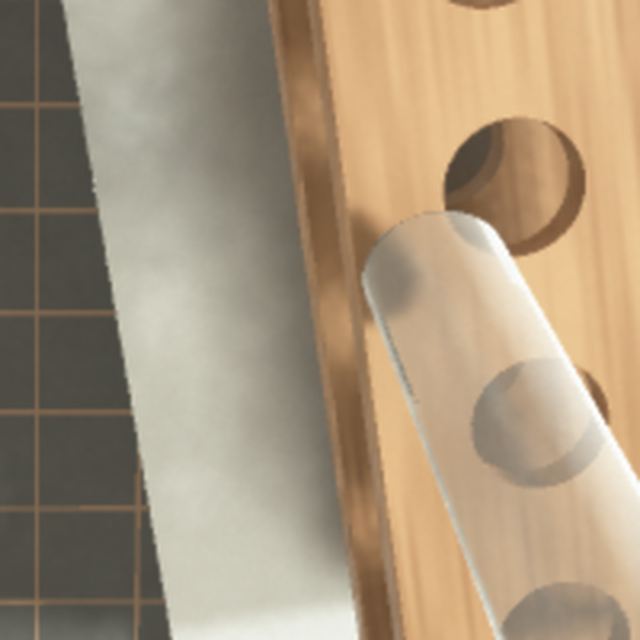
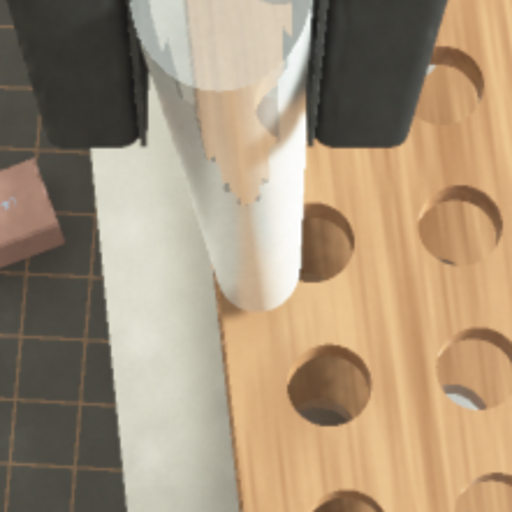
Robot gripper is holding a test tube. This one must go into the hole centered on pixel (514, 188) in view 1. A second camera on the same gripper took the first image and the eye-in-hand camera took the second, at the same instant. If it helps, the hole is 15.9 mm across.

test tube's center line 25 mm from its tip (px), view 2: [253, 236]
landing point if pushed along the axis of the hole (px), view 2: [257, 280]
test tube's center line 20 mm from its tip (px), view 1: [482, 375]
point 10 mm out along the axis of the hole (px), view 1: [547, 207]

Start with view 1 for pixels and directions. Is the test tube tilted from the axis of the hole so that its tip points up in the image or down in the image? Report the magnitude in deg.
16 deg up

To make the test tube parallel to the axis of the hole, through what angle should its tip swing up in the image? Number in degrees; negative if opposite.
-16
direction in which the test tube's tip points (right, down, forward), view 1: [0.00, -0.47, 0.88]

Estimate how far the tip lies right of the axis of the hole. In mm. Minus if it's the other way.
-9.9
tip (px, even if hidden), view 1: [432, 267]
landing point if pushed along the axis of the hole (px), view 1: [421, 258]
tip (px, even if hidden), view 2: [257, 269]
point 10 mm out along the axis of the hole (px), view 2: [315, 213]
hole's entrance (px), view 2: [312, 242]

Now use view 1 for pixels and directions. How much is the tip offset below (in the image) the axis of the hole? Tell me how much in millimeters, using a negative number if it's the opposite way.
8.0

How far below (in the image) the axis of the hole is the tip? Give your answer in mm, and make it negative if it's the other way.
8.0
